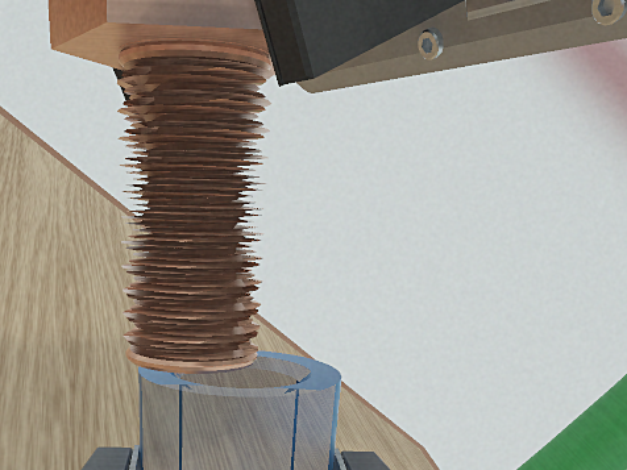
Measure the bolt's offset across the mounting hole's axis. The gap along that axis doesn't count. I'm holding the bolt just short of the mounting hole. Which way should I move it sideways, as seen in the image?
Right.
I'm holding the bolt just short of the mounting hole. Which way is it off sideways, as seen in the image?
Left.
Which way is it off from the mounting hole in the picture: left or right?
Left
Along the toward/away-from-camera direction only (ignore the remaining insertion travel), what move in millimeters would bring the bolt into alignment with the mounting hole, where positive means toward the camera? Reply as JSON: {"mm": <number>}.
{"mm": -15.3}
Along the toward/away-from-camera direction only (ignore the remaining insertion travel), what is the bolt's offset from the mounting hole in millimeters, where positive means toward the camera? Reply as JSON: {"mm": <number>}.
{"mm": 15.3}
